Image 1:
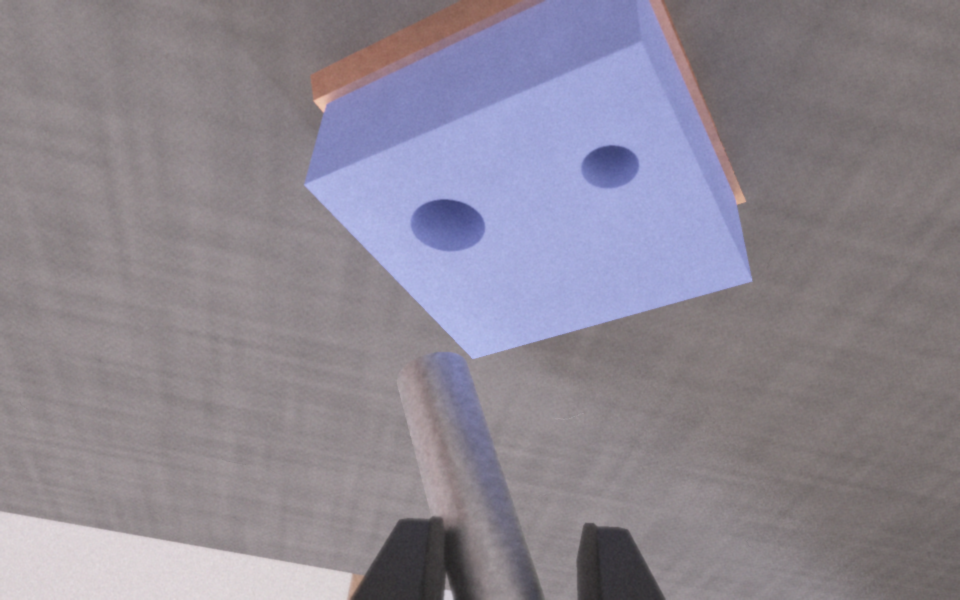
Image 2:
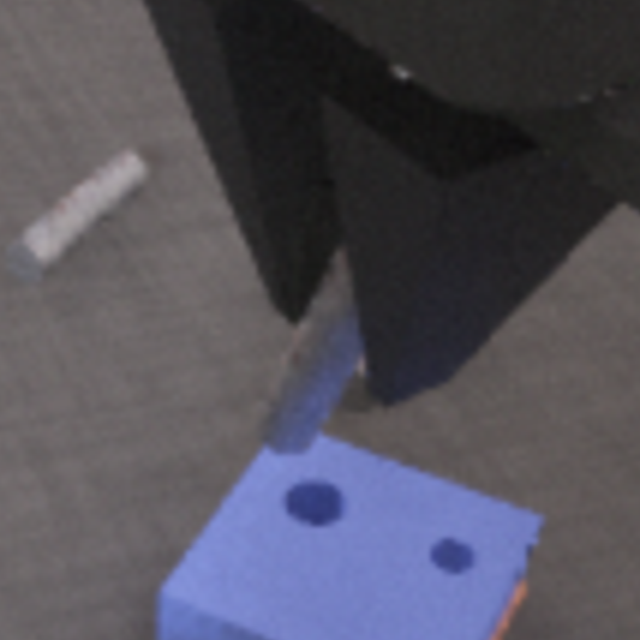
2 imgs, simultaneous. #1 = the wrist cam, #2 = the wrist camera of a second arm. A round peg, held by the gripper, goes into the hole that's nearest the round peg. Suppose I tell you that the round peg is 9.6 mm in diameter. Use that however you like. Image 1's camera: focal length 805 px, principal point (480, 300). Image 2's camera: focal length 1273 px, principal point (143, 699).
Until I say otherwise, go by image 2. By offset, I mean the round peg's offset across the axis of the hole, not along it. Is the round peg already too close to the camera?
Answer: Yes

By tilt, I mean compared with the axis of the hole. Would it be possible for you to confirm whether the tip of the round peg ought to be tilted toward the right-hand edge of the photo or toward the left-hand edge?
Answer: It ought to be tilted toward the right-hand edge.

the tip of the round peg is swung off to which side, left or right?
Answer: left

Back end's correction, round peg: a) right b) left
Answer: b

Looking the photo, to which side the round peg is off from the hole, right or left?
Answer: Left

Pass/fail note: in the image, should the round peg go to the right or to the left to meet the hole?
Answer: To the right

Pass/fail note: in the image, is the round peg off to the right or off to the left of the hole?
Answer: Off to the left

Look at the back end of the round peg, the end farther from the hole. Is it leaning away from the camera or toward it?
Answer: Toward it

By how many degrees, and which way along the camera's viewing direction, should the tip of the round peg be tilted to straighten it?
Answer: 14° toward the camera

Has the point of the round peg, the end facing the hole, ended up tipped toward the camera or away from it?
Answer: Away from it
